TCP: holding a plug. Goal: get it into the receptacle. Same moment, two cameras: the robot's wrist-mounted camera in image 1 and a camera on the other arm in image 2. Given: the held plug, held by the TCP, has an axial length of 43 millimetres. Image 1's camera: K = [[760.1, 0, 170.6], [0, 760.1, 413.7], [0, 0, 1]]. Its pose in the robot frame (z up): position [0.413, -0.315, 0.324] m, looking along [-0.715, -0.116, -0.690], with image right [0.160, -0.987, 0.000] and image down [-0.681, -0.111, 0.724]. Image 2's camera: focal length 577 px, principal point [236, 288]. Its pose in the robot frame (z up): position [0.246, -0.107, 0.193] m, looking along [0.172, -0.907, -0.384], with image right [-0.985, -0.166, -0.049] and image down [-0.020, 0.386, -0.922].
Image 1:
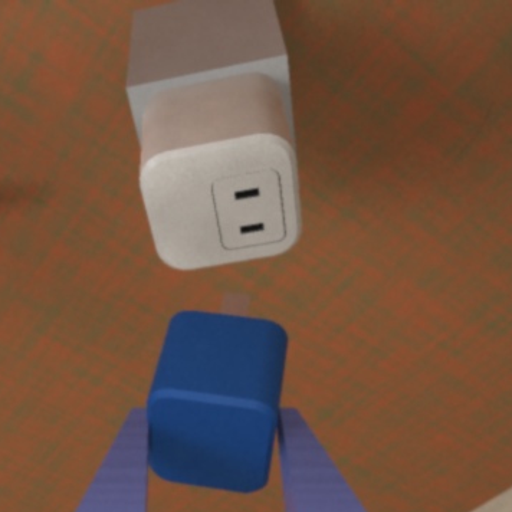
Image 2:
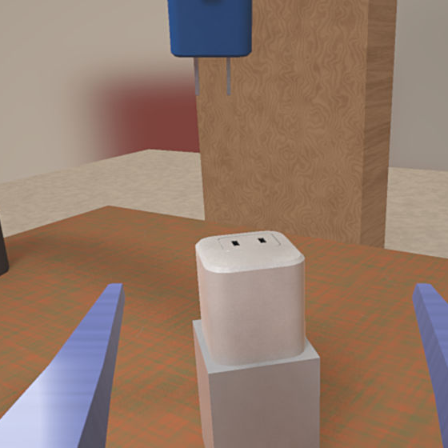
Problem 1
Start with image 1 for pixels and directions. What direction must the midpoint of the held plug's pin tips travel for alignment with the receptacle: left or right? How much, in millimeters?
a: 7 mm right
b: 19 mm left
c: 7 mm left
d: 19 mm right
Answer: a
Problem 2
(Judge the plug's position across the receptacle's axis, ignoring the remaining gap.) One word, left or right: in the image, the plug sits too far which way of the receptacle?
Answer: left
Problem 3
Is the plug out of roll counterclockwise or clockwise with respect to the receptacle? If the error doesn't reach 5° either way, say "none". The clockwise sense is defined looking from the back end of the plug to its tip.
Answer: Clockwise
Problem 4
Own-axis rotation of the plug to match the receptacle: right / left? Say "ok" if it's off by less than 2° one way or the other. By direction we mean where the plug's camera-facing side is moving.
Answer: Left
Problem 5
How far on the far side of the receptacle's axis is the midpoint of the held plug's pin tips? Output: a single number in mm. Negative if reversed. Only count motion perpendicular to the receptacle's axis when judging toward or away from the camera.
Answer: -13
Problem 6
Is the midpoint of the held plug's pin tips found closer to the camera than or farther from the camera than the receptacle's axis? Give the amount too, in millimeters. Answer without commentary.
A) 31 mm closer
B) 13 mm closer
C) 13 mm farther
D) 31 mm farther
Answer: B
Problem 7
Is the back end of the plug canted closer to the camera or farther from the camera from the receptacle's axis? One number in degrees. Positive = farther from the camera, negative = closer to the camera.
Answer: 1
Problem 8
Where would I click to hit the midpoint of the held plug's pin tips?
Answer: [235, 315]
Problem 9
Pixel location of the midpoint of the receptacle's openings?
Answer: [249, 211]
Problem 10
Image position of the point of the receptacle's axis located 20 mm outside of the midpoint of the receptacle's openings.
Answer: [254, 247]
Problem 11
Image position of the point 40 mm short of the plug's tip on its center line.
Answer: [210, 437]
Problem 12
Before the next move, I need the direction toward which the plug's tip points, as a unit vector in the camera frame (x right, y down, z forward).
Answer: [0.19, -0.74, 0.65]
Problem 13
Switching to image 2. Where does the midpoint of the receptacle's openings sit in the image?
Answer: [248, 241]
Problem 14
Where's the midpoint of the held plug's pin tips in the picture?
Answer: [213, 93]
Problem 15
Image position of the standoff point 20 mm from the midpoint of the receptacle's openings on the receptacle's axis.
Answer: [246, 199]
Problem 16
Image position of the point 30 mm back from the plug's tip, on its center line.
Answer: [211, 13]
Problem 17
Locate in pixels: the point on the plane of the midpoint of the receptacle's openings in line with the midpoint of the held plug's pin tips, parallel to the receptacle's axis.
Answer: [222, 249]
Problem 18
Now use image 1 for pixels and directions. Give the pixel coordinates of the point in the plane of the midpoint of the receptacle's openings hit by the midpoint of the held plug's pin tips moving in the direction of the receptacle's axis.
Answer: [223, 177]
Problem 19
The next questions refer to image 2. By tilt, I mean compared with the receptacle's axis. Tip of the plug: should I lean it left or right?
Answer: Right.
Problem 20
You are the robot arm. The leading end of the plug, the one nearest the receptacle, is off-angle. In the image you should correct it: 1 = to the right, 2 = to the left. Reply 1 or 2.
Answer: 1
